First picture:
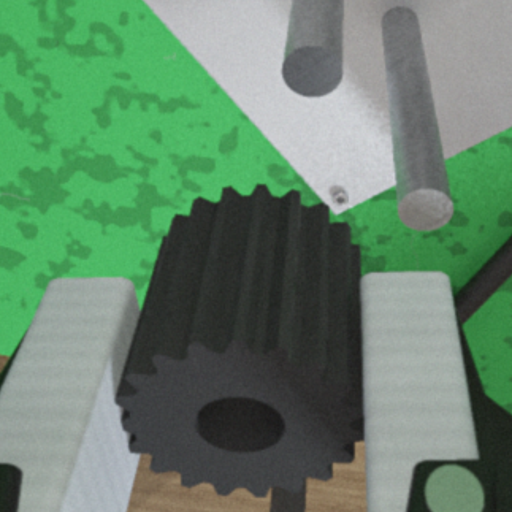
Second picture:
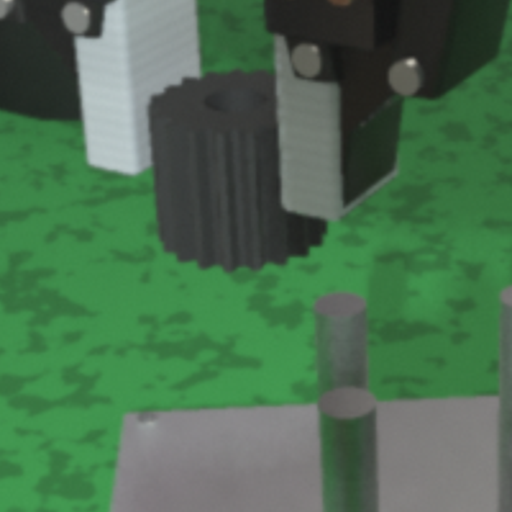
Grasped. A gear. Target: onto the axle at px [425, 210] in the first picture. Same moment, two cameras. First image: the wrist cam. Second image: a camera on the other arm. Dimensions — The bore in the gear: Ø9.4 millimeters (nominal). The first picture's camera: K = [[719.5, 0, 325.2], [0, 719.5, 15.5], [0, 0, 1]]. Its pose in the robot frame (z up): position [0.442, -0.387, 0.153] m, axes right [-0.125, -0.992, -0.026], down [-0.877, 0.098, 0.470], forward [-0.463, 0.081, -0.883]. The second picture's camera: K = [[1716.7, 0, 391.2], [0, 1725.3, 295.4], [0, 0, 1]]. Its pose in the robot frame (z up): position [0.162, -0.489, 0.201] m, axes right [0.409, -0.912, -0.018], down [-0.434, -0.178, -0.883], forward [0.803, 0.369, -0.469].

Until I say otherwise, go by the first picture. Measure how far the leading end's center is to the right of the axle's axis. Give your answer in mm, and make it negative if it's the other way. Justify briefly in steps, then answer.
Leading end at [261, 261], axle at [425, 210]
Gap along the axis ≈ 18.9 mm
Pushed straight on, it lands at [274, 166]
Its miss has a component of 151.1 px to the left
Scale that way ≈ 6.4 px/mm
Offset = 151.1 / 6.4 = 23.6 mm
=> -23.6

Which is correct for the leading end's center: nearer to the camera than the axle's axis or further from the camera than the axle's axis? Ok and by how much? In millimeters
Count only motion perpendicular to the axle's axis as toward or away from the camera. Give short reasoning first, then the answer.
The first picture: leading end at [261, 261], axle at [425, 210]
The second picture: leading end at [243, 233], axle at [347, 402]
Let g be the gap along the axis, d the offset away from the first picture's camera, and s the offset to the right in the first picture
s ≈ -23.6 mm
In the first picture it looks 4.2 mm out along the axis: 0.69 g + 0.72 d + 0.1 s = 4.2
In the second picture it looks 26.6 mm out along the axis: 0.85 g - 0.44 d - 0.28 s = 26.6
Solving: g = 18.9 mm, d = -9.0 mm
=> 9.0 mm nearer
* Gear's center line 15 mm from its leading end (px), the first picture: [247, 364]
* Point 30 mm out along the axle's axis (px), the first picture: [449, 384]
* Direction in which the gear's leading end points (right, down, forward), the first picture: [0.02, -0.47, 0.88]
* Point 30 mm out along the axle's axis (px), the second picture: [340, 221]
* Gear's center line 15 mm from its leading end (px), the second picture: [238, 144]
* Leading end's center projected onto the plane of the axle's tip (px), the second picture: [250, 340]
